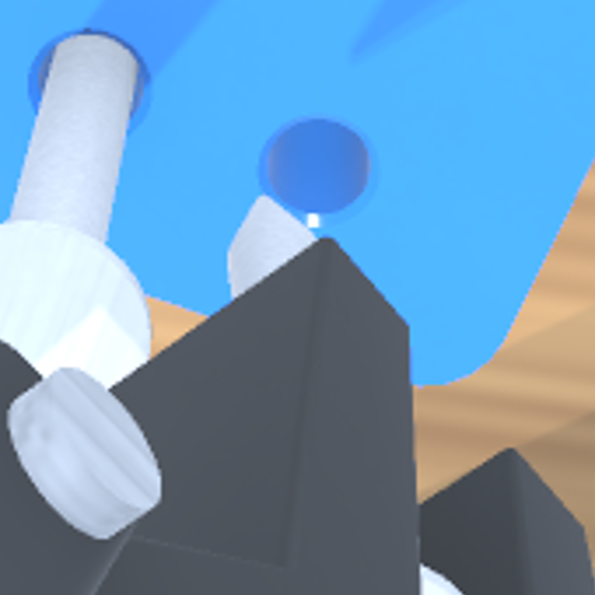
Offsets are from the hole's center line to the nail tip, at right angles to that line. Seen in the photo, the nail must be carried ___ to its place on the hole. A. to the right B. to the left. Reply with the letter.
A
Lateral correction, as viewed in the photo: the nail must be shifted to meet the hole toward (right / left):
Right
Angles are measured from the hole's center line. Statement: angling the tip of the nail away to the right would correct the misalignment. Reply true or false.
true
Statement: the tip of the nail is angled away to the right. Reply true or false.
false
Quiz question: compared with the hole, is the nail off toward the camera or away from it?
Toward it
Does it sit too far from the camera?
No.
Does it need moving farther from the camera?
Yes.
